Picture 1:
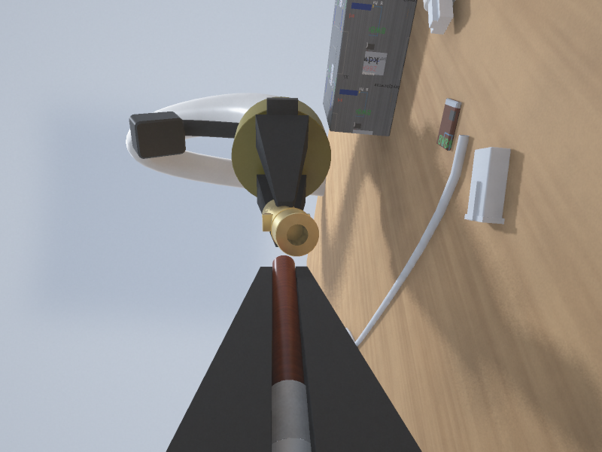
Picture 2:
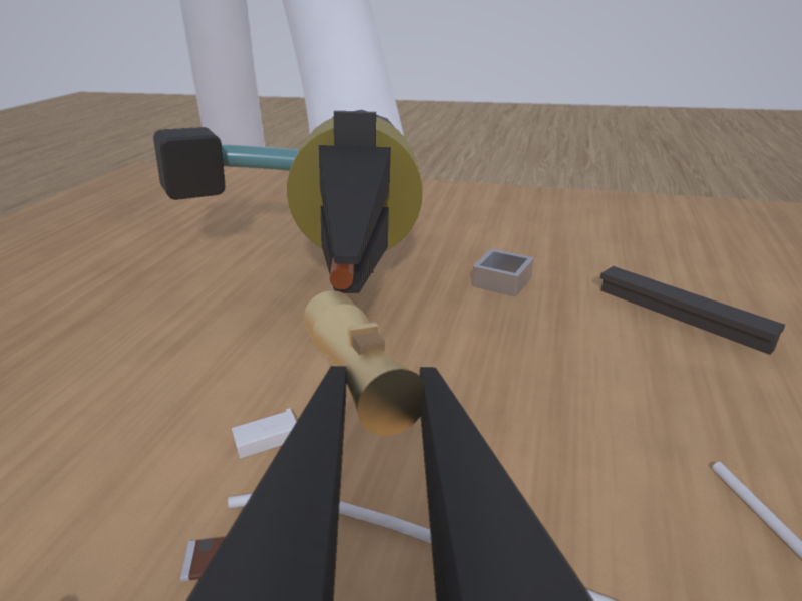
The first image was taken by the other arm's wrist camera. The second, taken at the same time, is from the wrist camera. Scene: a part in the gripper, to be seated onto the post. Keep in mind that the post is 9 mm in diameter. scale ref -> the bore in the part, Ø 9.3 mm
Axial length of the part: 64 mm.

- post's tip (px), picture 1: (283, 264)
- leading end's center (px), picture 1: (297, 234)
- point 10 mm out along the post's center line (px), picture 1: (283, 251)
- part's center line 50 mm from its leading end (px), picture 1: (282, 219)
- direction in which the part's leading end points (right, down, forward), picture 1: [0.16, 0.16, -0.97]
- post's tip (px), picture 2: (341, 279)
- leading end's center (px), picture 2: (329, 315)
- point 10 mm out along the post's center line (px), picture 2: (339, 290)
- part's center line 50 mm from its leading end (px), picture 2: (375, 378)
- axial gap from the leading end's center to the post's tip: 17.7 mm
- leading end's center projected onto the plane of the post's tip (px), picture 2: (332, 293)
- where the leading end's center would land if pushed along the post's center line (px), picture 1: (299, 257)
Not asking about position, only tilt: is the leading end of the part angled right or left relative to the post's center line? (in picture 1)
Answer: right
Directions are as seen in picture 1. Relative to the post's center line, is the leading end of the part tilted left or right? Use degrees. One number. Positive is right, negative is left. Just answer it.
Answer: +8
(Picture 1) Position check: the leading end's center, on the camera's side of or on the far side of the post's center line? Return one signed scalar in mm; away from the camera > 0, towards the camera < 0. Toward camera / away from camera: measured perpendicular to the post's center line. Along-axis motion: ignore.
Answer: -2.9
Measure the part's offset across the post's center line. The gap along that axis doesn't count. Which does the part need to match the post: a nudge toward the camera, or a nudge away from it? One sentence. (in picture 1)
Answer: It needs a nudge away from the camera.
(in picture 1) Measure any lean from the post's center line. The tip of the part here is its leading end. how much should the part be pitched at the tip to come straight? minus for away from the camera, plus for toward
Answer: -19°
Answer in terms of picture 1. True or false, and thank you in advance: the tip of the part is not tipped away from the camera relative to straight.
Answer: True
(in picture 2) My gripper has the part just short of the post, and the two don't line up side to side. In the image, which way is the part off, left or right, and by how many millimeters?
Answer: Left, 2.6 mm
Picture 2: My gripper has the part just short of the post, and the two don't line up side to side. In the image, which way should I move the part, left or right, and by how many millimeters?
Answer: Right, 2.6 mm
